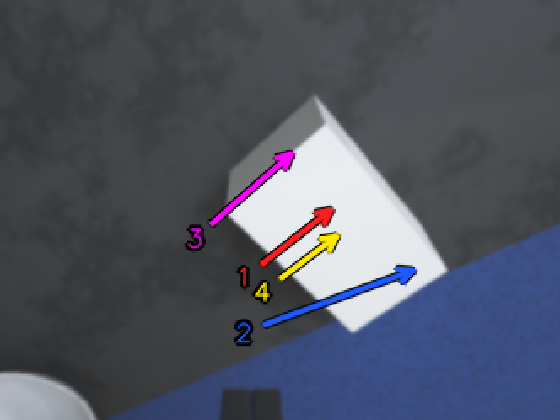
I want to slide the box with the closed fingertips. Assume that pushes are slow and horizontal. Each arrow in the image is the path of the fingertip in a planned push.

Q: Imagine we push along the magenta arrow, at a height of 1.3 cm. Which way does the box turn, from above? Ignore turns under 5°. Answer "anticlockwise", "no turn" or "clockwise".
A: clockwise
